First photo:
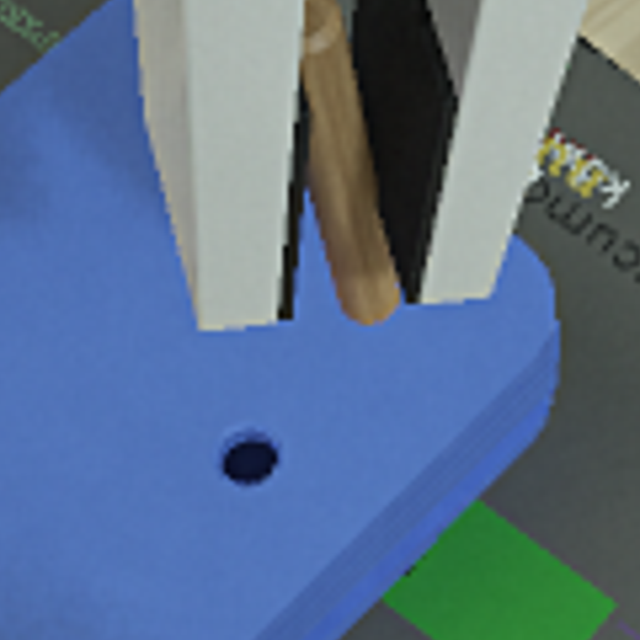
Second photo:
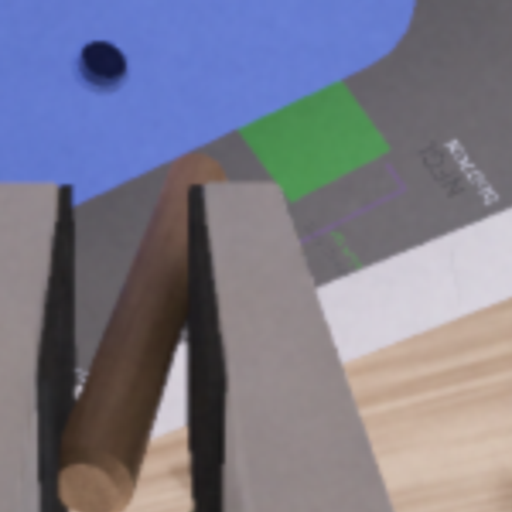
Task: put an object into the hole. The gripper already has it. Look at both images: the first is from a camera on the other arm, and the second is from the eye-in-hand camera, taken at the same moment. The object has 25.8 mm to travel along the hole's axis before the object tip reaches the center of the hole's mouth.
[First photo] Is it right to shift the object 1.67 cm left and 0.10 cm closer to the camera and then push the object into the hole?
No. Swing the object's rear end 2 degrees right, pivoting on its tip. Then make that move, and guide it straight in.
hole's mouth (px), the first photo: x=247, y=454
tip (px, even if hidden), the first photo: x=369, y=300
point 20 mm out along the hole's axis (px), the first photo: x=218, y=371
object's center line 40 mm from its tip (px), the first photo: x=308, y=45
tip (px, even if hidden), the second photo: x=198, y=175
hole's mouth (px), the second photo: x=100, y=66
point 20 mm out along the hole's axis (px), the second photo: x=62, y=140
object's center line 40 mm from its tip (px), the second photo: x=102, y=450
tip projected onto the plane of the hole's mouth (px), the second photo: x=226, y=71
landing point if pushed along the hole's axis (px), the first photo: x=387, y=414
